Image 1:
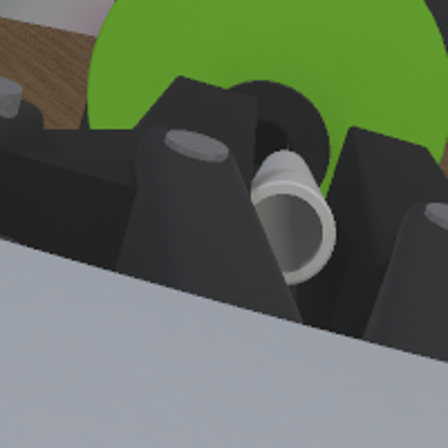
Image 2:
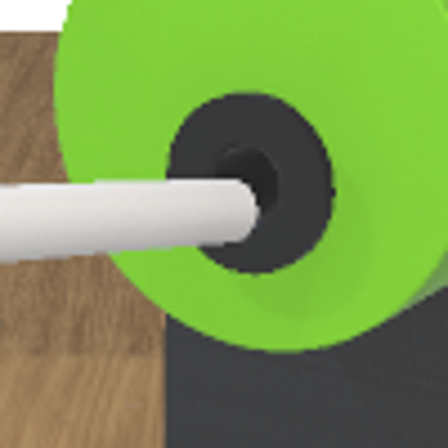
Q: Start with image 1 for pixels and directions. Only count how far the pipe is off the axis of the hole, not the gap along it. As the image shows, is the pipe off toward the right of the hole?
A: Yes
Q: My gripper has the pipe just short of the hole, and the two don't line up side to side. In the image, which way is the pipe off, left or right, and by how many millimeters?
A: Right, 4.2 mm
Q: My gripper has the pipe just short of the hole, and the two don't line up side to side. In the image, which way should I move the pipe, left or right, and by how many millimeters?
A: Left, 4.2 mm
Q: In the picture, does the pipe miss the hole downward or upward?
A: It misses downward in the picture.
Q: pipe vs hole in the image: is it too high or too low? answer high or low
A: low
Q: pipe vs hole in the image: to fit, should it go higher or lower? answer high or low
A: high
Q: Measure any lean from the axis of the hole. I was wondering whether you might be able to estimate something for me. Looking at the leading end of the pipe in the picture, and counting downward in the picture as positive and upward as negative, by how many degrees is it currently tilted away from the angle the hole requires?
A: +10°
